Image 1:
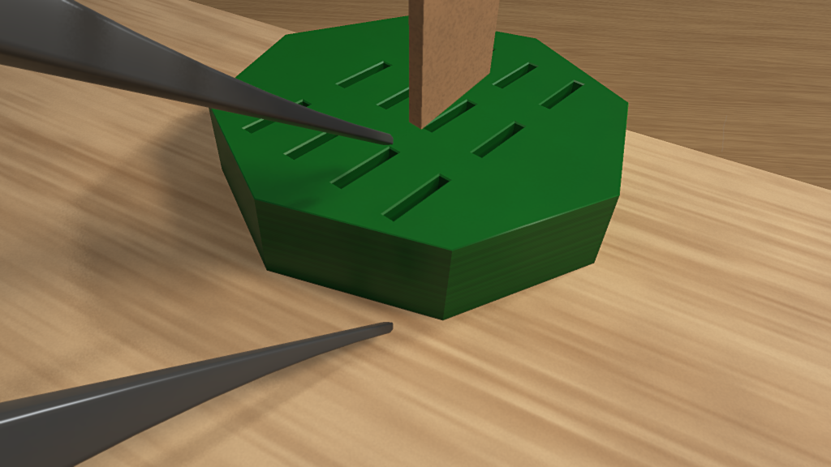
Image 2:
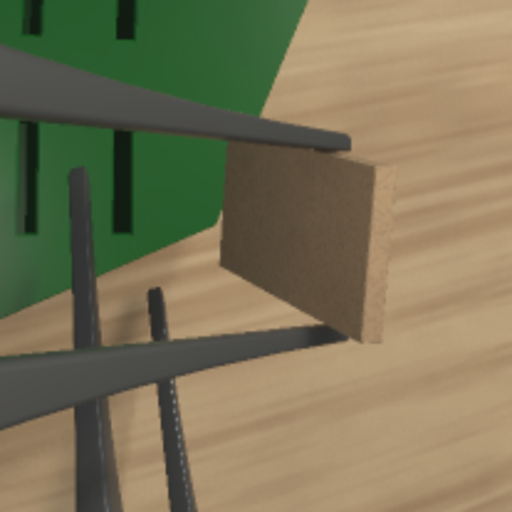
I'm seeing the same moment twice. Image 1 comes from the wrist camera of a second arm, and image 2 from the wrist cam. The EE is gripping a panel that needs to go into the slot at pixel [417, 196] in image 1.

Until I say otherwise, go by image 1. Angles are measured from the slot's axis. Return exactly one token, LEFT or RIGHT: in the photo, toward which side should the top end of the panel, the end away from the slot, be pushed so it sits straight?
RIGHT
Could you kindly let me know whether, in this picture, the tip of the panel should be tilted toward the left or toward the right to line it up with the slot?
The tip should be tilted toward the left.
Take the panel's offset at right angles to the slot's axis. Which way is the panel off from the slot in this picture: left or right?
right
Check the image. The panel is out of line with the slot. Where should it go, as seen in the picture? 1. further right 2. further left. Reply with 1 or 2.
2
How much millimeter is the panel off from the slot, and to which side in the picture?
7.1 mm to the right
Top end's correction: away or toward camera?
away
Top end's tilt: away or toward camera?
toward
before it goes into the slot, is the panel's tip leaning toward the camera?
no
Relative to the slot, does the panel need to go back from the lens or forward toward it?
Back from the lens, 14.0 mm.
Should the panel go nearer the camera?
No
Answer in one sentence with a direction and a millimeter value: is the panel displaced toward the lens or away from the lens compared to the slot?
It is displaced 14.0 mm toward the lens.
